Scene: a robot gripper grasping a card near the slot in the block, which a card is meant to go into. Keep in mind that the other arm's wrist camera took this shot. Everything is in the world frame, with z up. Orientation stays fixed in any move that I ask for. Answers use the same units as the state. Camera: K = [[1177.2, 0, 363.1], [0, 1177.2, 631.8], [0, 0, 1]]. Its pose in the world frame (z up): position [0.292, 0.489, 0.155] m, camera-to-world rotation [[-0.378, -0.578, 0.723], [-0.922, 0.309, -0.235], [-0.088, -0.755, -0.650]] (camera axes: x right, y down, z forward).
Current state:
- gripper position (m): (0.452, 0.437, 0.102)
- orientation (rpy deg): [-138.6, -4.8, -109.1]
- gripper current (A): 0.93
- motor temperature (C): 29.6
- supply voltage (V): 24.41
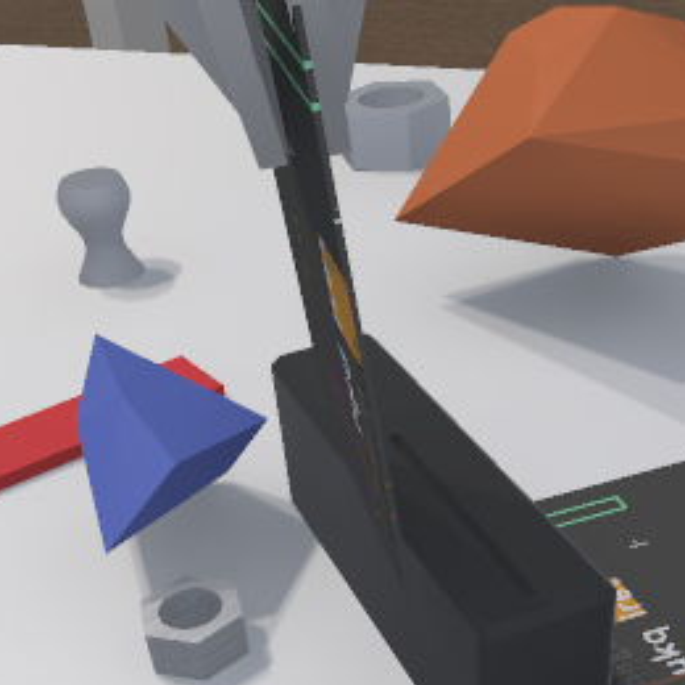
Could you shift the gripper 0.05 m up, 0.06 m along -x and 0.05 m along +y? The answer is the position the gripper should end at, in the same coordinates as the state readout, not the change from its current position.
(0.392, 0.487, 0.152)
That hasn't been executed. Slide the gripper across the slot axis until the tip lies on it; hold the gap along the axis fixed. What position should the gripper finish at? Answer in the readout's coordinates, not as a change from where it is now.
(0.449, 0.422, 0.102)
